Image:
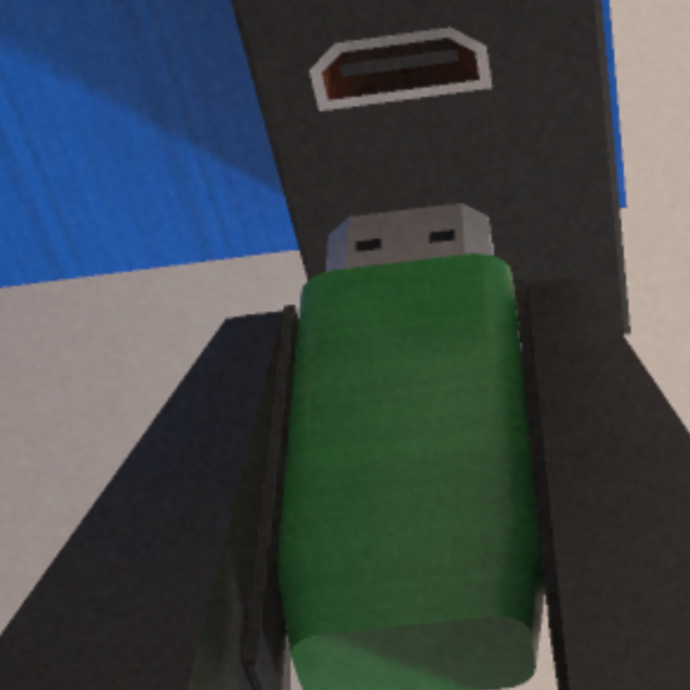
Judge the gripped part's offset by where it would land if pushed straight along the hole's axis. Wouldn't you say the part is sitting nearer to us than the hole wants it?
No
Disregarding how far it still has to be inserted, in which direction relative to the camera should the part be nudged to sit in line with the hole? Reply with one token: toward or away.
toward
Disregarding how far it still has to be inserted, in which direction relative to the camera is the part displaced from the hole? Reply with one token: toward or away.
away
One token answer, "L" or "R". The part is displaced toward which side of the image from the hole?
R
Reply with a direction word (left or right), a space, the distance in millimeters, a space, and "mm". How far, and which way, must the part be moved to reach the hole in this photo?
left 0.9 mm
